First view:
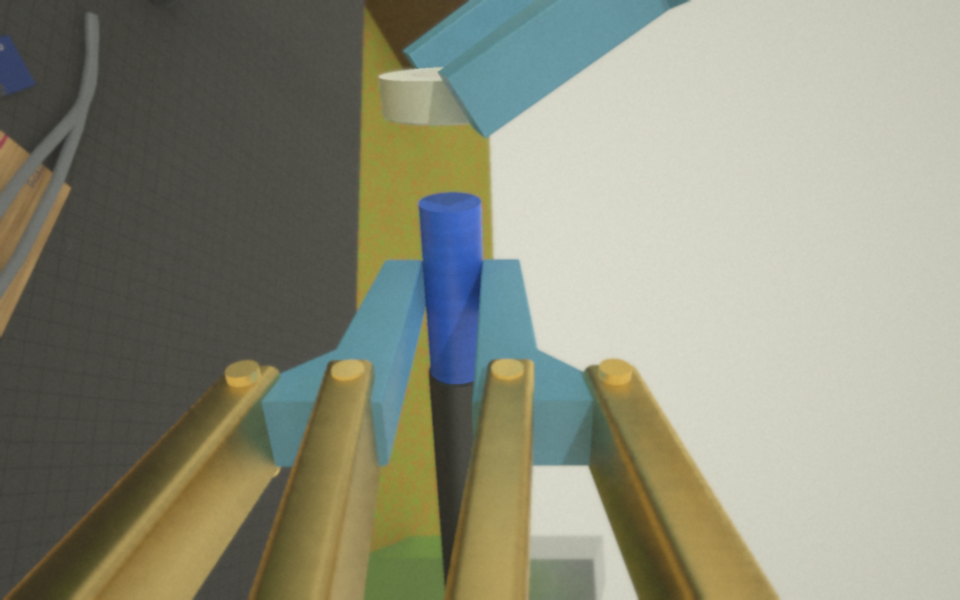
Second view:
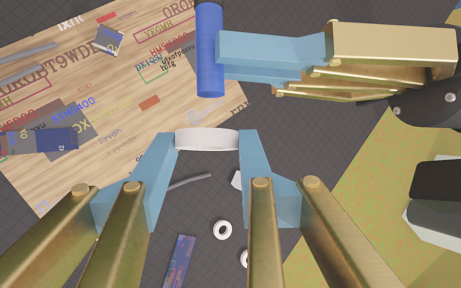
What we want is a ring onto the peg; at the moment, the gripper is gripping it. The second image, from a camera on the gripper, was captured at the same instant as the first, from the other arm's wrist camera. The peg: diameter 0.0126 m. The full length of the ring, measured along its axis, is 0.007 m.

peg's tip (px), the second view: (210, 94)
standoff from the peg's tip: 17.0 mm
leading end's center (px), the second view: (207, 131)
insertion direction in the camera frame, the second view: [-0.03, -0.99, 0.10]
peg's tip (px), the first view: (449, 201)
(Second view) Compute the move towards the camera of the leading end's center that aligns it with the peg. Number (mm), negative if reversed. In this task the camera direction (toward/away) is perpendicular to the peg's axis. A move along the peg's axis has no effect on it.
-2.1
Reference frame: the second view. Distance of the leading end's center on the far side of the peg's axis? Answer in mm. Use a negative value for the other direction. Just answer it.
-2.1
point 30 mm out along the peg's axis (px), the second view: (212, 161)
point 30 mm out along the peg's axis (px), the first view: (441, 41)
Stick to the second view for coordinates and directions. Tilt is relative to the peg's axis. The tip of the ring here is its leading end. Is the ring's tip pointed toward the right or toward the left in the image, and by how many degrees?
Toward the right, 2°
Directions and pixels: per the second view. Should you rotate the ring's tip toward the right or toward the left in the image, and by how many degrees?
Toward the left, 2°
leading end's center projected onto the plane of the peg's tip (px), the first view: (458, 198)
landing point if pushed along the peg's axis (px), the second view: (206, 93)
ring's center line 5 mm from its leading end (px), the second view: (207, 143)
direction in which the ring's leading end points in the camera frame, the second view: [0.01, -1.00, 0.10]
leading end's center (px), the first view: (454, 112)
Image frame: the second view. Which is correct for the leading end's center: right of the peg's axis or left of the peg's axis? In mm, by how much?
1.9 mm left
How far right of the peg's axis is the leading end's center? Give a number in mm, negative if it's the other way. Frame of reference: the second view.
-1.9
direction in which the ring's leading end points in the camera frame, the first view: [0.04, 0.91, 0.42]
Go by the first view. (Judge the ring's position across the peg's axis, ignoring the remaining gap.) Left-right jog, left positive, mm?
1.8 mm
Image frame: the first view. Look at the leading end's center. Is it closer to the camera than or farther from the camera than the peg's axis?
farther
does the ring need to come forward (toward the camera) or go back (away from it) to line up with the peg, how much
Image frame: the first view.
forward, 2.2 mm
